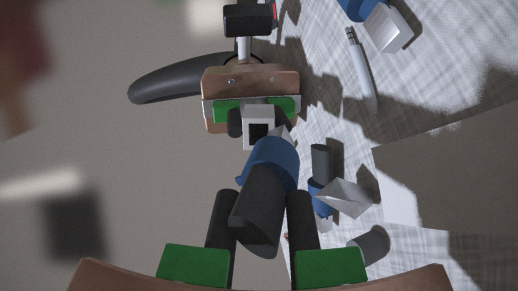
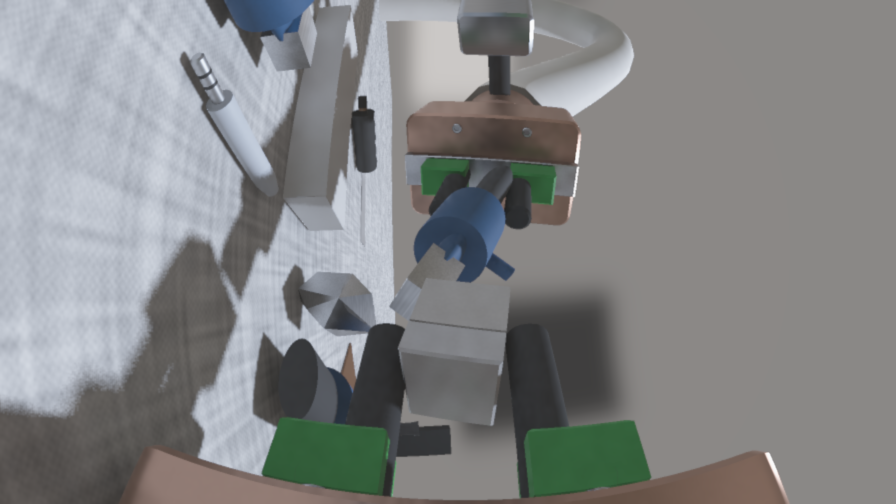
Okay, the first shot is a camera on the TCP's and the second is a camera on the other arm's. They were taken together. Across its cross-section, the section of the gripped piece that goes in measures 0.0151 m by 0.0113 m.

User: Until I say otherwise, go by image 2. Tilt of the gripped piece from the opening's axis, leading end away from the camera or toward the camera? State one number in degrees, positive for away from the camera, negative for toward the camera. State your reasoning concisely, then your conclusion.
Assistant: Leading end at [413, 305]
50 mm back along its center line: [472, 218]
If it were straight, that would be at [448, 219]
The difference has a component of 9.2 px toward the camera
At about 2.3 px/mm, that's 9.2 / 2.3 = 4.0 mm
Its tail end leans asin(4.0 / 50) = 5° that way, so its leading end points away from the camera
Answer: 5
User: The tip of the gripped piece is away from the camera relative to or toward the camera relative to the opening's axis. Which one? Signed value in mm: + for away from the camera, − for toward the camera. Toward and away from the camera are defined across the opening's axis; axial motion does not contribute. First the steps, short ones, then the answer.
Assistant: Image 2: leading end at [413, 305], opening at [467, 318]
Image 1: leading end at [282, 137], opening at [258, 134]
Let g be the gap along the axis, d the offset away from image 2's camera, and s the offset to the right in image 2
s ≈ -14.6 mm
In image 2 it looks 0.2 mm out along the axis: 0.69 g - 0.72 d - 0.08 s = 0.2
In image 1 it looks 0.5 mm out along the axis: 0.49 g + 0.83 d + 0.26 s = 0.5
Solving: g = 2.5 mm, d = 3.7 mm
Answer: 3.7
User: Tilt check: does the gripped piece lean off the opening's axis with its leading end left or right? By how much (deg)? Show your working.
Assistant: Leading end at [413, 305]
50 mm back along its center line: [472, 218]
If it were straight, that would be at [448, 219]
The difference has a component of 22.7 px right
At about 2.64 px/mm, that's 22.7 / 2.64 = 8.6 mm
Its tail end leans asin(8.6 / 50) = 10° that way, so its leading end points left
Answer: Left, 10 deg
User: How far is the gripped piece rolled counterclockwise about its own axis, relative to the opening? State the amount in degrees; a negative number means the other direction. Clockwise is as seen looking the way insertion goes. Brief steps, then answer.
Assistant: Across its leading end, its midline runs from [397, 294] to [430, 316]
Matched to the opening, that would run from [396, 300] to [431, 310]
So it's rolled about 30° counterclockwise
Answer: 30
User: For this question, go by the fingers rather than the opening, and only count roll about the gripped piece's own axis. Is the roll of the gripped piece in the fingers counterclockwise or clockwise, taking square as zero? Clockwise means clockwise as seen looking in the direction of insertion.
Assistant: Counterclockwise
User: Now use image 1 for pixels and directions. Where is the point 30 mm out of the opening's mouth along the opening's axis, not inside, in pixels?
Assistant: [256, 163]
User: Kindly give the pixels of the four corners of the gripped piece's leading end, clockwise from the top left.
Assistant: [269, 130], [284, 124], [294, 143], [279, 148]
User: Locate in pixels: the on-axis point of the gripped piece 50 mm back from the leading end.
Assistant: [268, 189]
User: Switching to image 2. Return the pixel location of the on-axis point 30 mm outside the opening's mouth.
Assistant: [480, 255]
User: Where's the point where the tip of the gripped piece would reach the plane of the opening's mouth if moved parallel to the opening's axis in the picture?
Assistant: [411, 311]
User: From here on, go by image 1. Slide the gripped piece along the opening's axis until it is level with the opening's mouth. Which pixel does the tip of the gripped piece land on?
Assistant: [281, 135]
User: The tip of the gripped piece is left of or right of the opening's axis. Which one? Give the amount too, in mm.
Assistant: Right, 15.0 mm
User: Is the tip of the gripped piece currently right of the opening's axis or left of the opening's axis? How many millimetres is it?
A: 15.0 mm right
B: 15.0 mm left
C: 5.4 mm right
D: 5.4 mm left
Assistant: A
